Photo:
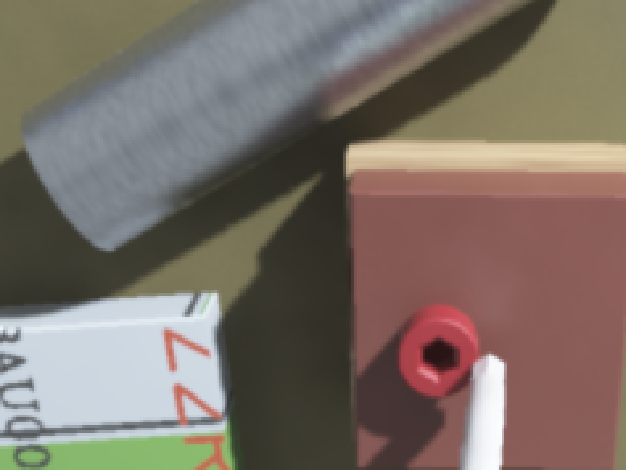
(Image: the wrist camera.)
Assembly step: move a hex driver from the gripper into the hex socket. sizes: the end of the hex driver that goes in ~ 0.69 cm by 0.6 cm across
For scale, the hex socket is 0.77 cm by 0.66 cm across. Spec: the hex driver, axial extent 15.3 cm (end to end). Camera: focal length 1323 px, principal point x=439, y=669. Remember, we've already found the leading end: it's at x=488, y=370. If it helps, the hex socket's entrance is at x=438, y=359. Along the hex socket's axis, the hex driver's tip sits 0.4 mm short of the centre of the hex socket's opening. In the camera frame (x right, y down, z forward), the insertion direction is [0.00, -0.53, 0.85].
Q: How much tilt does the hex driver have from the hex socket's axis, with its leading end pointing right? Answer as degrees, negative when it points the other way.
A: +4.0

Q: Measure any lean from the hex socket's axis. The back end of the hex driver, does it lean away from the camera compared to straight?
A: Yes

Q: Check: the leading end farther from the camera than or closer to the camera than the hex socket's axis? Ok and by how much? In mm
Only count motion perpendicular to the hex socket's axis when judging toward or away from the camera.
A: 2.7 mm farther

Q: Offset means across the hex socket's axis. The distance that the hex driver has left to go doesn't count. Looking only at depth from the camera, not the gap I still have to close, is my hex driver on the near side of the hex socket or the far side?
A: It's on the far side.

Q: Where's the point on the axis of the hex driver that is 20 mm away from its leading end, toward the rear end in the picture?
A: x=485, y=410

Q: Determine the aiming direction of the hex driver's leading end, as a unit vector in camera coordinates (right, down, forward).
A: [0.07, -0.56, 0.83]

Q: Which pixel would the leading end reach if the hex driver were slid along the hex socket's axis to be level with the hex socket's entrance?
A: x=488, y=370

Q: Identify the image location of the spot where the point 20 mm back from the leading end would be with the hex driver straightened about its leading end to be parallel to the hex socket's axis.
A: x=492, y=407

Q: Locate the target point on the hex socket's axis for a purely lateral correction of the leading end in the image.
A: x=438, y=360
